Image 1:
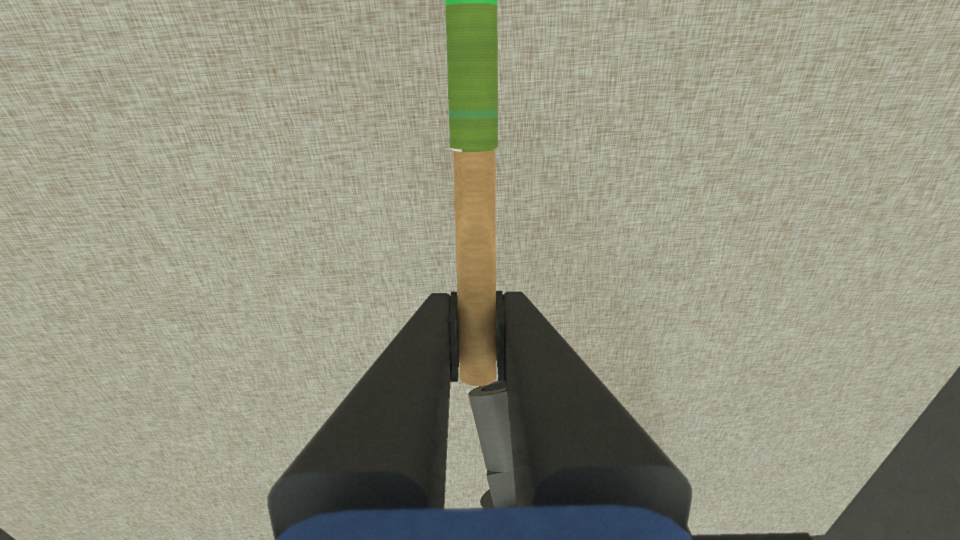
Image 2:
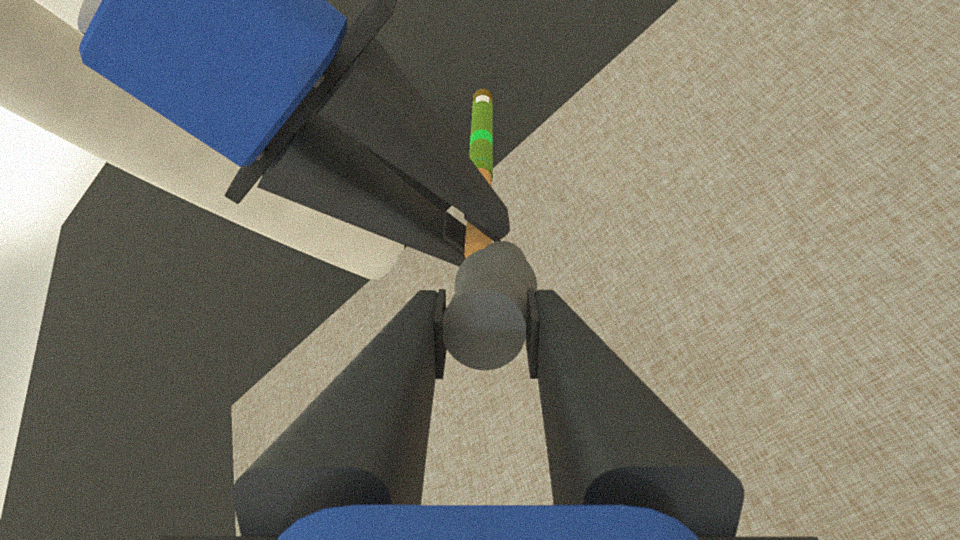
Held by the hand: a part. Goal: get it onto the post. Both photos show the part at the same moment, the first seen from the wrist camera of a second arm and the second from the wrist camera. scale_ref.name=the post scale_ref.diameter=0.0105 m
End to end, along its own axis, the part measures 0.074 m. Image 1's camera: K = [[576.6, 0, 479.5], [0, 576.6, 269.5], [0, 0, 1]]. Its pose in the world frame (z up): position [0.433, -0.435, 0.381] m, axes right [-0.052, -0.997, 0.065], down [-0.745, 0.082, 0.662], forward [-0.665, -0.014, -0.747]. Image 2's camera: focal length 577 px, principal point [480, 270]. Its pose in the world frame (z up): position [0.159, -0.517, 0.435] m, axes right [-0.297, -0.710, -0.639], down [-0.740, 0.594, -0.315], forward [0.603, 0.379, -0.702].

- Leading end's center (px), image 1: [498, 385]
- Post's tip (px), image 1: [478, 376]
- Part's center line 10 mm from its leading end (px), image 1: [506, 418]
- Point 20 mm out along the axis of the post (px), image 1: [479, 436]
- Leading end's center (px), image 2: [502, 265]
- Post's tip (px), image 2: [478, 253]
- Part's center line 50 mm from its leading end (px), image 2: [491, 303]
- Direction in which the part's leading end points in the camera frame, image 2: [0.10, -0.23, 0.97]
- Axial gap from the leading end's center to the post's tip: 7.1 mm
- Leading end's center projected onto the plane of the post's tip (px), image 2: [501, 254]
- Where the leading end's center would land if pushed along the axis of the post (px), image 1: [498, 364]
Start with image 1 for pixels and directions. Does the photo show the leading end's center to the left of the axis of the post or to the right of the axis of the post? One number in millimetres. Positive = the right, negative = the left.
6.0
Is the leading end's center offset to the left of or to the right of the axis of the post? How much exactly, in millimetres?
Right, 6.0 mm
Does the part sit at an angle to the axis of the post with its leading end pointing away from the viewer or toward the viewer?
Away
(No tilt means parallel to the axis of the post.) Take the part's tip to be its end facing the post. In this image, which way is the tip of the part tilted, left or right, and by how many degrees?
Left, 13 degrees
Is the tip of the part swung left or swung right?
It's swung left.
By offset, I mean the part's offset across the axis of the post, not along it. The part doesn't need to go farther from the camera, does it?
No, it doesn't.
